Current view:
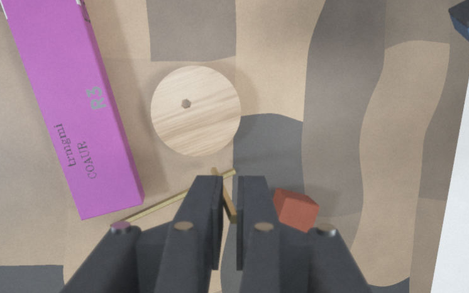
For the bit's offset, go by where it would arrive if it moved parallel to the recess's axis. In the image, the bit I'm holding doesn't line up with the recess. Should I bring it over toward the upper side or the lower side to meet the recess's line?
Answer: upper

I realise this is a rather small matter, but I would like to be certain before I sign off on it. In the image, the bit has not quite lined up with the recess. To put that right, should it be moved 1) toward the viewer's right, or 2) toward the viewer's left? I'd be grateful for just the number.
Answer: 2

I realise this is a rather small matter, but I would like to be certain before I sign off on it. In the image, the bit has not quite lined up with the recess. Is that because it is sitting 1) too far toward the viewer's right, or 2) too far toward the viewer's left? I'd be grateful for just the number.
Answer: 1

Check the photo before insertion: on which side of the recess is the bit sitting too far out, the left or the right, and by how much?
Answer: The right, 13 mm
